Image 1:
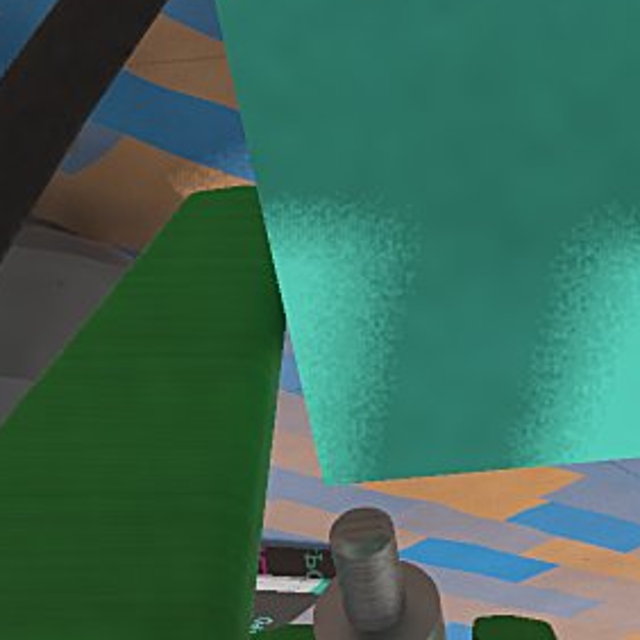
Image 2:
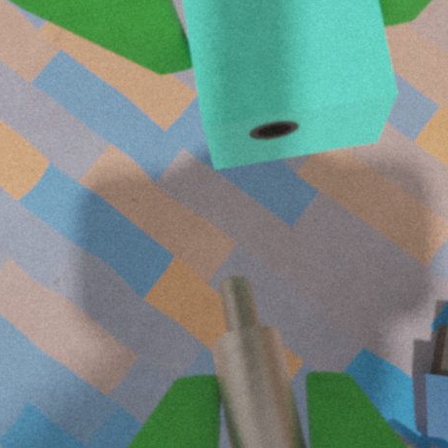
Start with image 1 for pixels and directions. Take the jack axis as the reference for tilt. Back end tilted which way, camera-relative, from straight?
Toward the camera.

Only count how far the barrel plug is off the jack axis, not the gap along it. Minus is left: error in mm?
-11.0 mm

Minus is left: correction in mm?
11.0 mm
